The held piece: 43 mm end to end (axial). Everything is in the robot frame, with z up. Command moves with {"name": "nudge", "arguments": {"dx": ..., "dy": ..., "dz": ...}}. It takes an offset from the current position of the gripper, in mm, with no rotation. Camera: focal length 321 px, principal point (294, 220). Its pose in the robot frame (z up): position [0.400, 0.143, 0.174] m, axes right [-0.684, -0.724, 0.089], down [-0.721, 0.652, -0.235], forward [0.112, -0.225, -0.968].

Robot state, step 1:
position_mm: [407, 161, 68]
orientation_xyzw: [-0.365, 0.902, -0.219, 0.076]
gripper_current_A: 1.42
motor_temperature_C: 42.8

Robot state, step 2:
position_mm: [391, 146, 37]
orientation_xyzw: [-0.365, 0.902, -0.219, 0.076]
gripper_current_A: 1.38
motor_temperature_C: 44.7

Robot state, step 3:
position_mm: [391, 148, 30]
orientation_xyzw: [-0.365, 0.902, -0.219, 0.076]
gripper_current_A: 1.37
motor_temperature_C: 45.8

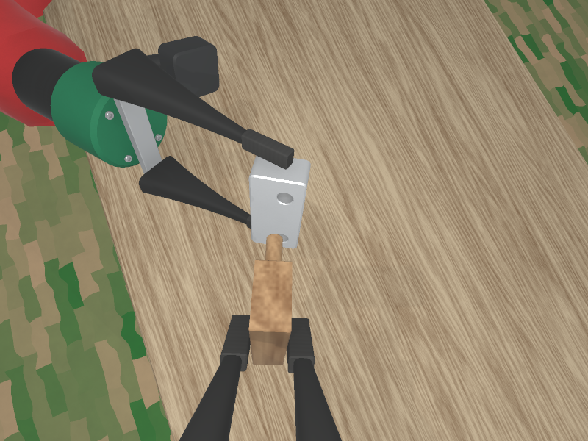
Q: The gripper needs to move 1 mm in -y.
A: {"name": "nudge", "arguments": {"dx": 0, "dy": -1, "dz": 0}}
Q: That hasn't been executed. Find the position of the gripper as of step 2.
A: [391, 146, 37]
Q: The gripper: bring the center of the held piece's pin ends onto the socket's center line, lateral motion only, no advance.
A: {"name": "nudge", "arguments": {"dx": -2, "dy": 2, "dz": -7}}
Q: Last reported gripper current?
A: 1.37 A
